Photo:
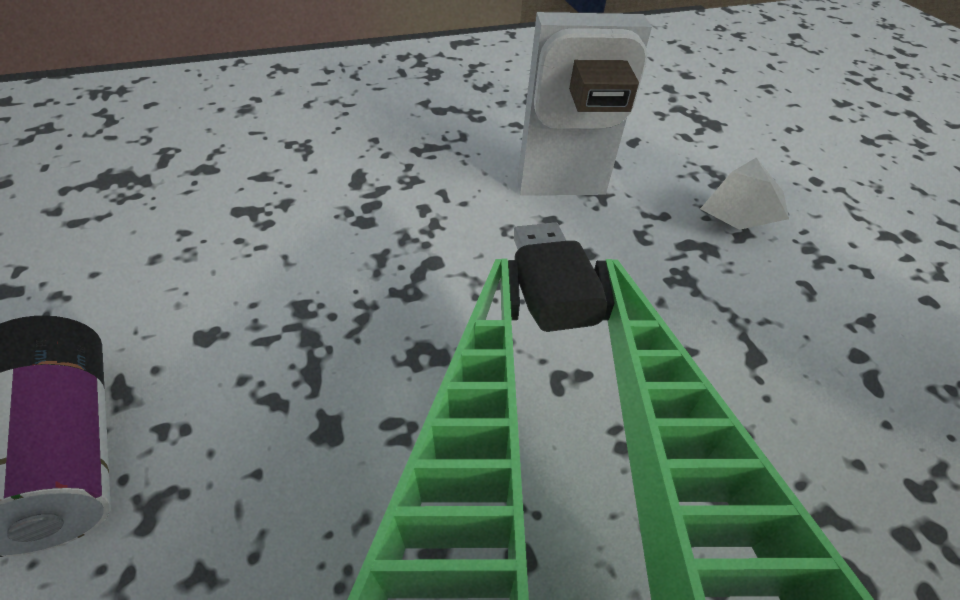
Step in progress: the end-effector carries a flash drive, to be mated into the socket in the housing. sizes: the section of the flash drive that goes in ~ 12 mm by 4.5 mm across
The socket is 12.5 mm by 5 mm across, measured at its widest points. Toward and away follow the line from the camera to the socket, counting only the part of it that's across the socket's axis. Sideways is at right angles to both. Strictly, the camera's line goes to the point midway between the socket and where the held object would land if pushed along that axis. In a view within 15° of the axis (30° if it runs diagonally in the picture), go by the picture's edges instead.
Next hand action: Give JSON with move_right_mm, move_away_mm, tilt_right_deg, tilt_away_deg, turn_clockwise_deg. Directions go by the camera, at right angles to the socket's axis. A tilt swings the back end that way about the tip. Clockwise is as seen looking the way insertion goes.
{"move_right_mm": 30.7, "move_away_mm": -2.7, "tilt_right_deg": -8, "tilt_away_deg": 5, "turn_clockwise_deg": 2}

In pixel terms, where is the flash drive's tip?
(535, 230)

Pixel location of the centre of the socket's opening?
(608, 98)

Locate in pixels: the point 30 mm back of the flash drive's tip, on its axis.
(568, 303)

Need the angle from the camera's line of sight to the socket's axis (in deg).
33°

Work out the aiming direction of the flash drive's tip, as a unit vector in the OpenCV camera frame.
[-0.18, -0.65, 0.74]

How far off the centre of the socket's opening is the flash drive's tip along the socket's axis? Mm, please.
42.6 mm

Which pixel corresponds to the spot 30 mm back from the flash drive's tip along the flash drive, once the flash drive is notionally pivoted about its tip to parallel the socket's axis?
(553, 317)

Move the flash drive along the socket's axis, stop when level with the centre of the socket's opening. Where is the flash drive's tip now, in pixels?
(516, 141)
